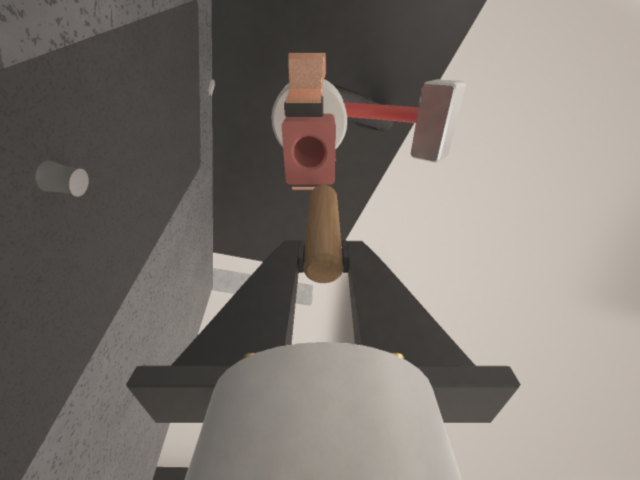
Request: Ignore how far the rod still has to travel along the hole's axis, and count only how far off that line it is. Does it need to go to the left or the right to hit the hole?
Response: left
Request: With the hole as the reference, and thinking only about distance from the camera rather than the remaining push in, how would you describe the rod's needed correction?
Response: Closer to the camera
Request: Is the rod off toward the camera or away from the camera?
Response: away from the camera
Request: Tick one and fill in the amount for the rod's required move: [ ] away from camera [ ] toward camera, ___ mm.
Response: Toward camera, 27.2 mm
